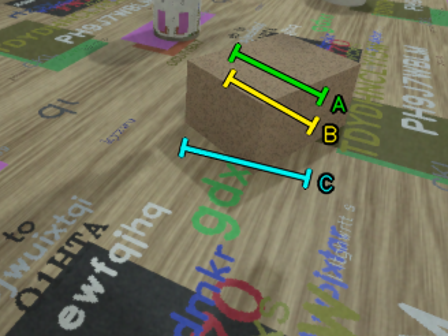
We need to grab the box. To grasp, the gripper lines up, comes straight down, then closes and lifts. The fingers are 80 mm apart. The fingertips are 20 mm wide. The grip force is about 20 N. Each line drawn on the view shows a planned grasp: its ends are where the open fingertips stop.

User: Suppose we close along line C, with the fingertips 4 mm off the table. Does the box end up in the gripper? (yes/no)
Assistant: no
